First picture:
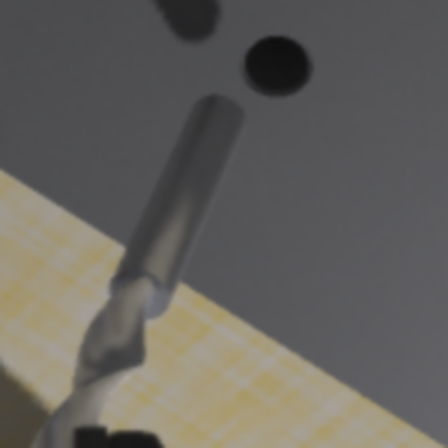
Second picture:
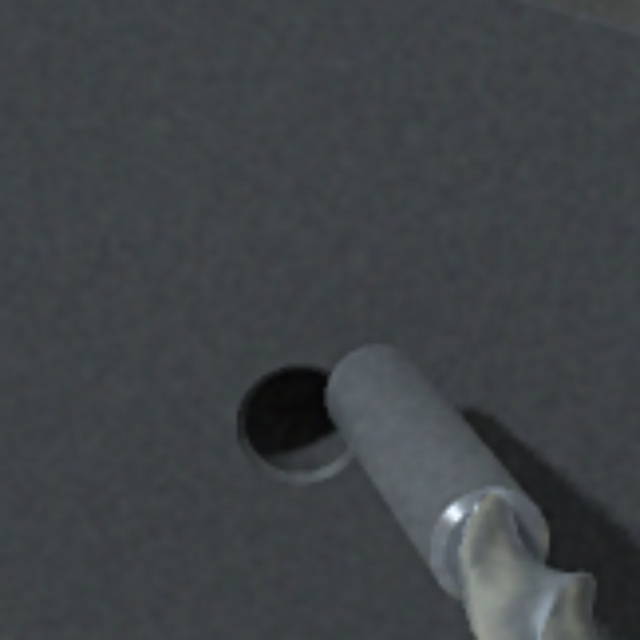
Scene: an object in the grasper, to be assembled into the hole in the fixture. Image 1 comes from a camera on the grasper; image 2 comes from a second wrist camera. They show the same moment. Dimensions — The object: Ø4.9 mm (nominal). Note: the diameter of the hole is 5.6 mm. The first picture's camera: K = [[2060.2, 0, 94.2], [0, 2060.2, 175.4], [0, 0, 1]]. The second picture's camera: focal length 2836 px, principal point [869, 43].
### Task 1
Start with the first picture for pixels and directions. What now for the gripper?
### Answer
Swing the object's tail end 11° right and 3° towards the camera, pivoting on its leading end. Shift the object 4.5 mm right and 2.4 mm towards the camera. Then slide it straight in.
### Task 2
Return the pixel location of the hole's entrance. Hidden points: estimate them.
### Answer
[276, 65]
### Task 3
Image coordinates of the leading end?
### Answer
[220, 115]
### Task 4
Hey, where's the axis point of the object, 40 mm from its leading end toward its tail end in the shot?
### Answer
[81, 421]
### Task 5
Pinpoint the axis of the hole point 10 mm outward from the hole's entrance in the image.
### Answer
[272, 126]
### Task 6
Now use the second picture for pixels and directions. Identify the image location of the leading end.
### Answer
[374, 391]
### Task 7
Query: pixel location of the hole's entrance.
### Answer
[301, 424]
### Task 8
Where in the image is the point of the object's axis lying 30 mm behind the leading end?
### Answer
[517, 584]
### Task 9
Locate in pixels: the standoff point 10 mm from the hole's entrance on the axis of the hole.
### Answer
[298, 503]
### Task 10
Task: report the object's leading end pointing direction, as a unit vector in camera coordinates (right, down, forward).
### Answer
[-0.35, -0.13, 0.93]
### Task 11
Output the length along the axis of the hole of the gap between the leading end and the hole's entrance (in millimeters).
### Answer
5.0 mm
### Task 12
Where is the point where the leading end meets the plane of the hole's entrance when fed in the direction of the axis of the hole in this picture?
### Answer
[373, 355]
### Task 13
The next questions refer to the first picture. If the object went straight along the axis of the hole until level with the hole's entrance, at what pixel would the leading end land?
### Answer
[223, 85]
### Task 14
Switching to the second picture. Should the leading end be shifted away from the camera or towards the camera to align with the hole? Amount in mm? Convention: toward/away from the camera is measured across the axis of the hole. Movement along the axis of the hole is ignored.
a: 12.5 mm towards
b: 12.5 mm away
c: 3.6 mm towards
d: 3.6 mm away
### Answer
d
